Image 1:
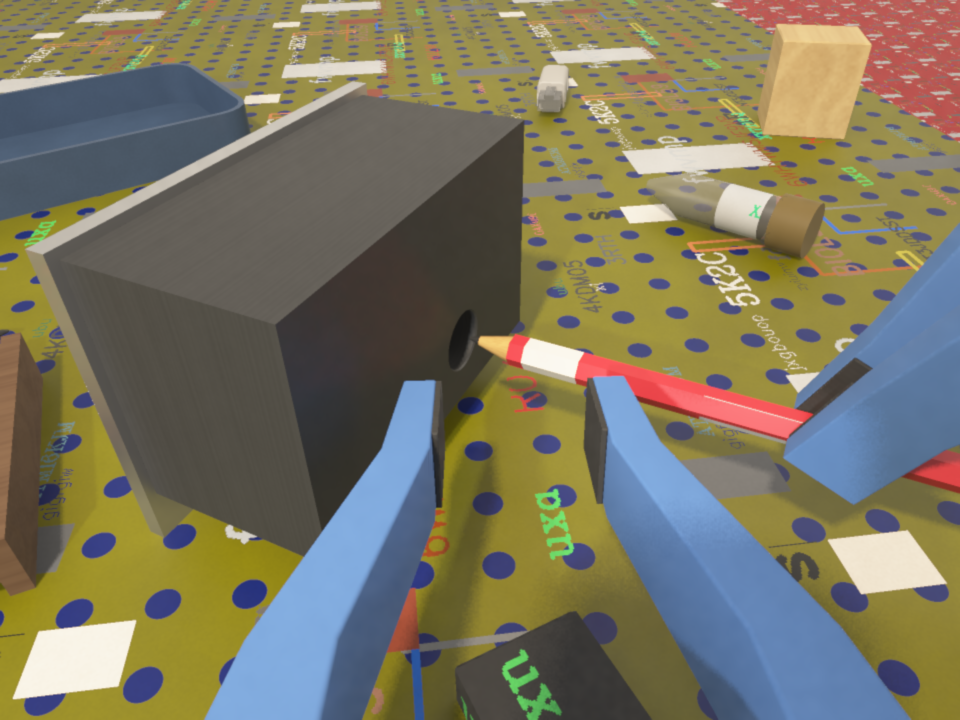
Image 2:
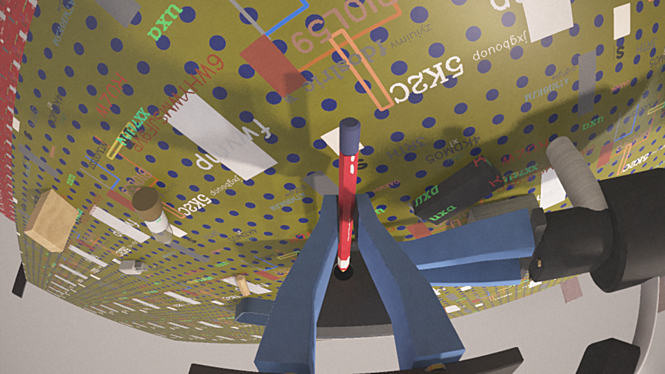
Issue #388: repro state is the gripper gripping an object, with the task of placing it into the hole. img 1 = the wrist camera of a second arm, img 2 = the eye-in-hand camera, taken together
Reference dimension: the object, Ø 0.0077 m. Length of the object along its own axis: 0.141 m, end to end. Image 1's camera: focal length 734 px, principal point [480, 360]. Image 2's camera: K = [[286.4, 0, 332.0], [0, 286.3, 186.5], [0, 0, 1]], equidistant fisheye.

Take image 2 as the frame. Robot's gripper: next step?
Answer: It's lined up and straight, so push it straight in.
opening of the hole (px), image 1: [463, 340]
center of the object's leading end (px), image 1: [470, 337]
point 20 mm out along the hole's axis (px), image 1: [538, 361]
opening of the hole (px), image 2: [343, 271]
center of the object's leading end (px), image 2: [342, 271]
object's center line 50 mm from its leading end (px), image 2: [344, 241]
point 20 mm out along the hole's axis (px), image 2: [344, 260]
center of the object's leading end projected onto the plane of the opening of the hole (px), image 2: [342, 272]
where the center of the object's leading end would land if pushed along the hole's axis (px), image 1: [464, 336]

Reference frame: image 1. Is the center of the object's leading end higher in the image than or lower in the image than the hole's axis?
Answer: higher

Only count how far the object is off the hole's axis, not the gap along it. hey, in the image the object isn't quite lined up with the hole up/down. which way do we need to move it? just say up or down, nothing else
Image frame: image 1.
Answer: down
